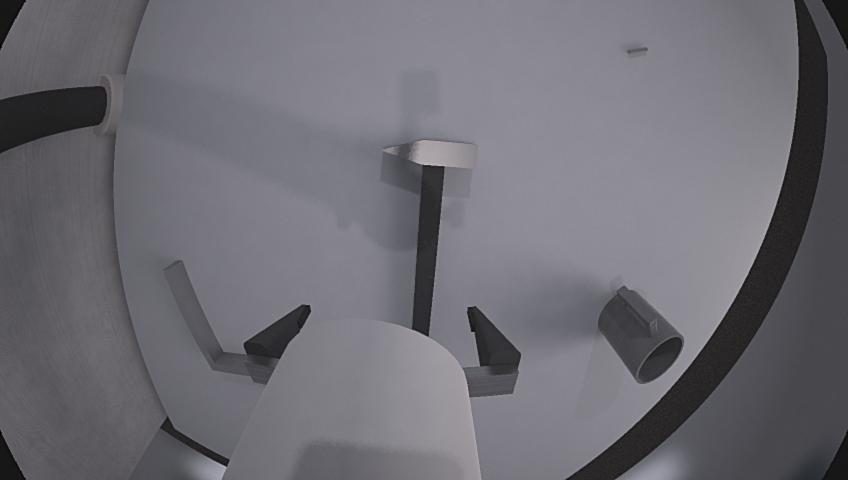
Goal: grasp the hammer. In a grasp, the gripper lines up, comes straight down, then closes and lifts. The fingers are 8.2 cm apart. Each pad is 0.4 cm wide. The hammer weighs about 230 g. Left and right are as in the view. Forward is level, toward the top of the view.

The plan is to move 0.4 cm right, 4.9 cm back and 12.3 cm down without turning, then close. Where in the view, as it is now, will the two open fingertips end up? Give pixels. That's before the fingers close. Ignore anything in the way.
(365, 278) and (450, 278)

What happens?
It swings in the fingers, since they grip too far from its center of mass.
